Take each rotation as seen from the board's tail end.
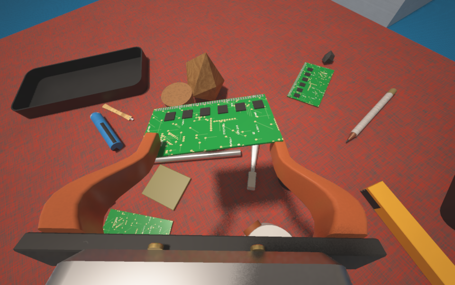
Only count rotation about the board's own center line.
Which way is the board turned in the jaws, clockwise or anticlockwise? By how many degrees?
Anticlockwise, 10°
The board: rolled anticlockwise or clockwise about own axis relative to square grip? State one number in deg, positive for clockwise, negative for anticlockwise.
-10
